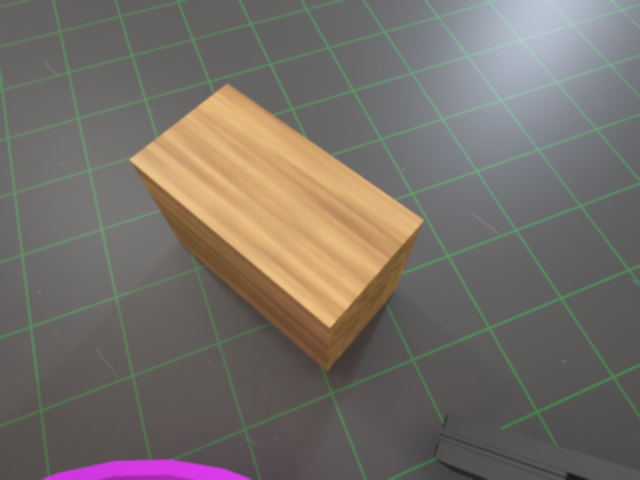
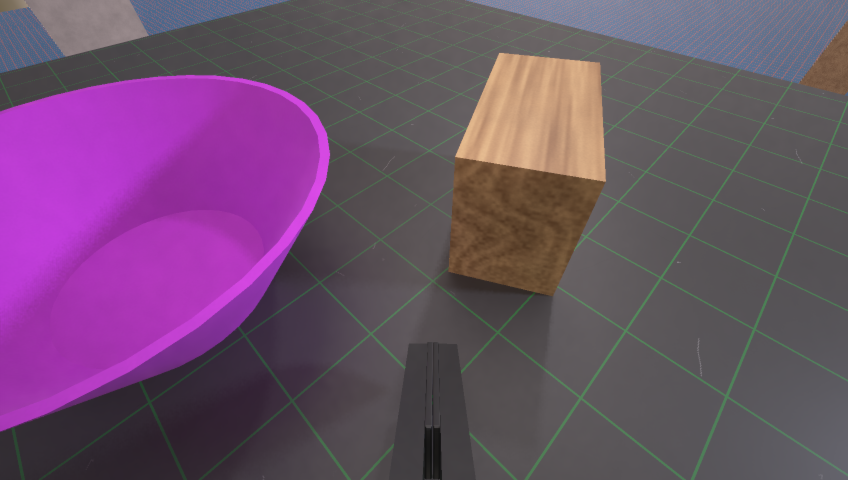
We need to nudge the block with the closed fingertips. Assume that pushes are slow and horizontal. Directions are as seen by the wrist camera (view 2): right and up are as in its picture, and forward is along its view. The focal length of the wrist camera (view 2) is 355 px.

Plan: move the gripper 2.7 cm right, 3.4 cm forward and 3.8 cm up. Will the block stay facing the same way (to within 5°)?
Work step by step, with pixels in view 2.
The push goes from (432, 360) to (492, 244).
In view 2, it goes mostly up.
The center of mass is at (524, 166). Projected to the push's height, it's at (518, 193).
The push's line passes through the center of mass.
Pushing up, through the center of mass, slides it with almost no turn.
Answer: Yes

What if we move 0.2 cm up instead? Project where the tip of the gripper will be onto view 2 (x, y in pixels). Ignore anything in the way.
(434, 354)
